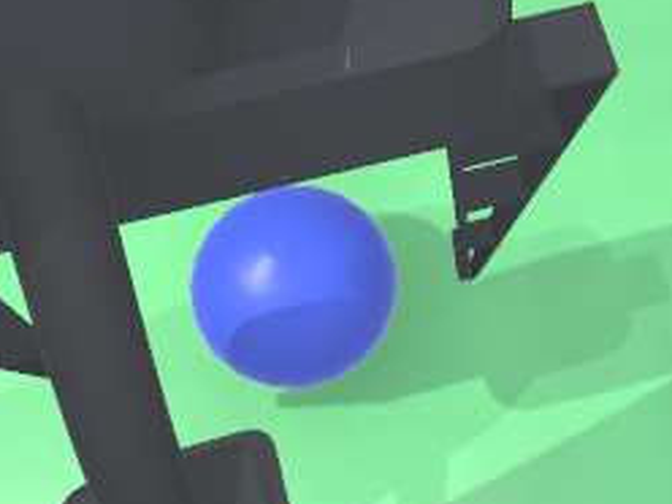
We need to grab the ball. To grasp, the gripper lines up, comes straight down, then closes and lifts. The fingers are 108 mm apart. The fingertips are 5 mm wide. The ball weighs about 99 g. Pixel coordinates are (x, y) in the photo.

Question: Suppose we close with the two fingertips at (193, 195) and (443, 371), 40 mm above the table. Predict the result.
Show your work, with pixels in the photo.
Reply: Way in: clear.
The fingers overlap it by 28 mm from their tips.
Width at the pads: 65 mm
Once gripped, the pads press on it about 10° from head-on.
Weight: about 99 g
Center of mass: (295, 285), 4 mm horizontally from the middle of where it's gripped
The pads can hold that.
Answer: It's held firmly, and lifts cleanly.
